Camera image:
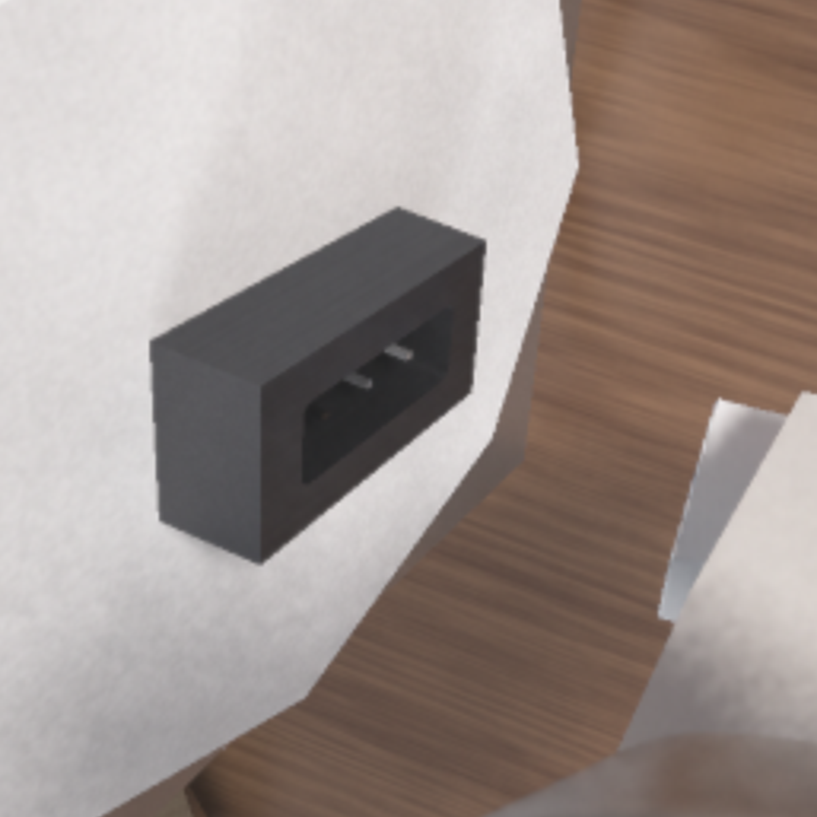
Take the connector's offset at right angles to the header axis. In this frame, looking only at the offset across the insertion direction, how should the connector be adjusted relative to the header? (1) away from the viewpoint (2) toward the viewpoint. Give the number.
2

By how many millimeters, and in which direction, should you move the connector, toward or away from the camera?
1.7 mm toward the camera

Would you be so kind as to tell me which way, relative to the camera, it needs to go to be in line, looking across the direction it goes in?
Toward the camera

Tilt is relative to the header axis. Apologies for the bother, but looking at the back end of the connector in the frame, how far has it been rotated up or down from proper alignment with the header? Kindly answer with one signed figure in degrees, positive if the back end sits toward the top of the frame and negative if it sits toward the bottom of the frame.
+9°

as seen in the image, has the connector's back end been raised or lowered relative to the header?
it's been raised.

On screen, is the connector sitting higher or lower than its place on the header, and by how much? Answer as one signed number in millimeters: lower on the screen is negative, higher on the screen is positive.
+1.0 mm

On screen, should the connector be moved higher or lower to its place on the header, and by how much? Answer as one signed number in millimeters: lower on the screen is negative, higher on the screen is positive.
-1.0 mm

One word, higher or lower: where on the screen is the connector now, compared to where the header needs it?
higher

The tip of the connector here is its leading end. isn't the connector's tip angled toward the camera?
yes
